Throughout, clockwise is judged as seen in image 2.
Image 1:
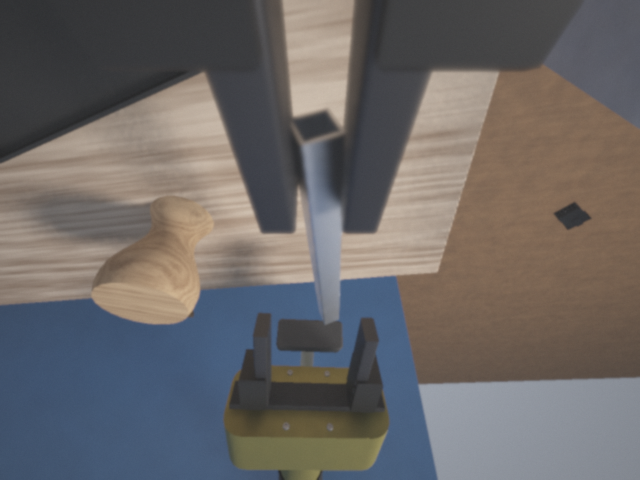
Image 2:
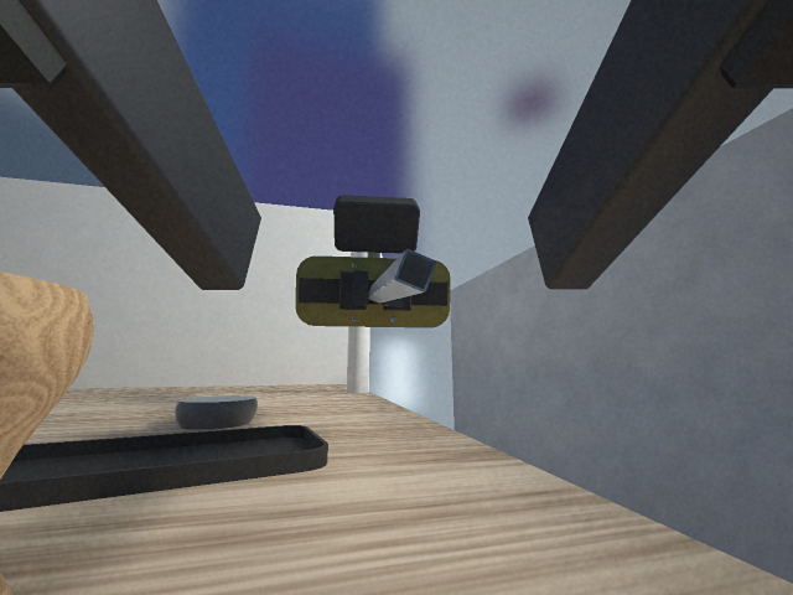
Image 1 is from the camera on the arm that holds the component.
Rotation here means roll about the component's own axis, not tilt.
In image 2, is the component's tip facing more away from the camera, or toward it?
Toward
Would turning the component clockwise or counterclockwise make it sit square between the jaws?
Counterclockwise
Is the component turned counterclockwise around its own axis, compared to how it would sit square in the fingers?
No
